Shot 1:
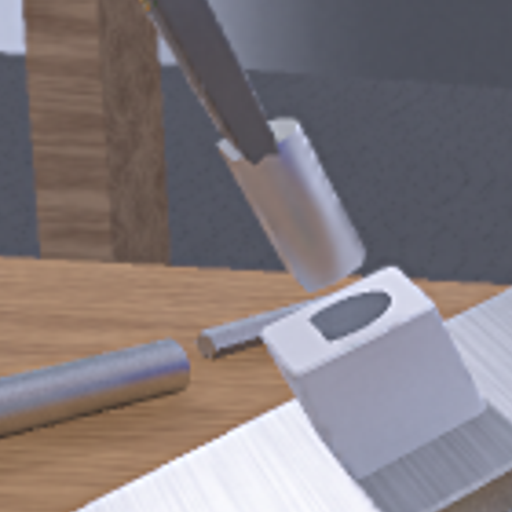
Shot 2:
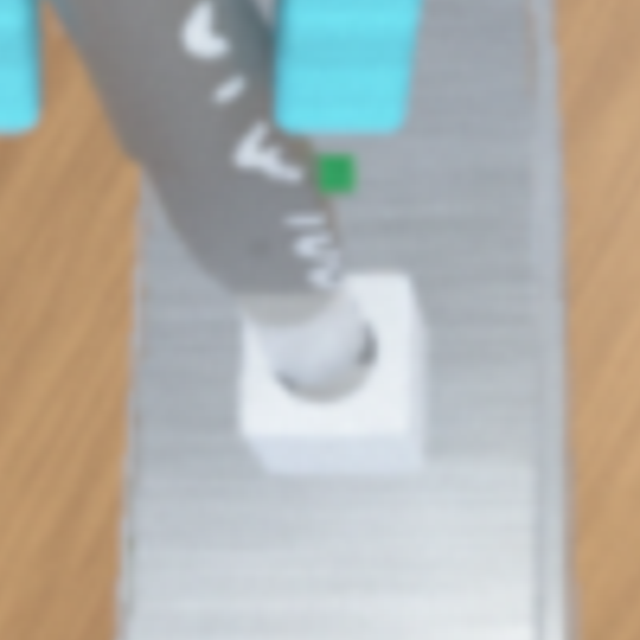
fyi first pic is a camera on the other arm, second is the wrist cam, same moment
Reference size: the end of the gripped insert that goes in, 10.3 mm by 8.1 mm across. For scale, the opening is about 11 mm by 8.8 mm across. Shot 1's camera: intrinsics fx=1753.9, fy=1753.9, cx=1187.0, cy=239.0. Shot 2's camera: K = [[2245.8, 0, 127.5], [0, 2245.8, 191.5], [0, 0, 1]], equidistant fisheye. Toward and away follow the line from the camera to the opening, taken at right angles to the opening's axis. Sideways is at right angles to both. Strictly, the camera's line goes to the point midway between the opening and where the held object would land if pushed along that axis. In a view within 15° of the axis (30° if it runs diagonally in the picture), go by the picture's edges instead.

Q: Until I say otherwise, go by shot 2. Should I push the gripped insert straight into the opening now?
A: Yes. It's lined up and straight, so guide it straight in.
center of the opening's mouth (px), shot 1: [345, 316]
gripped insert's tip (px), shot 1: [322, 271]
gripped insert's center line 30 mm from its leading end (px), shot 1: [195, 39]
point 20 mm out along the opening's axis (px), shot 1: [265, 170]
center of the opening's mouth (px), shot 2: [323, 352]
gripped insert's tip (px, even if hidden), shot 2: [314, 335]
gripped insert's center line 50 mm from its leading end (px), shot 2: [216, 132]
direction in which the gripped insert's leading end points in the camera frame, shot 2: [0.23, 0.38, 0.90]
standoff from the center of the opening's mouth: 6.3 mm
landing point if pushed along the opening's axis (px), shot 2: [323, 355]
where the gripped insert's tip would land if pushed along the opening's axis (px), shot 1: [347, 315]

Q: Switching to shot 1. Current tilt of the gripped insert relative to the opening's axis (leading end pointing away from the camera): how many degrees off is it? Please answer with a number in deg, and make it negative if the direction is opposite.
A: -0.4

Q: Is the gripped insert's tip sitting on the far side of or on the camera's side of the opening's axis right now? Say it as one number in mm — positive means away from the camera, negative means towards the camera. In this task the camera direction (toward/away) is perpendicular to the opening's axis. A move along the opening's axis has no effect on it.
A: 0.0
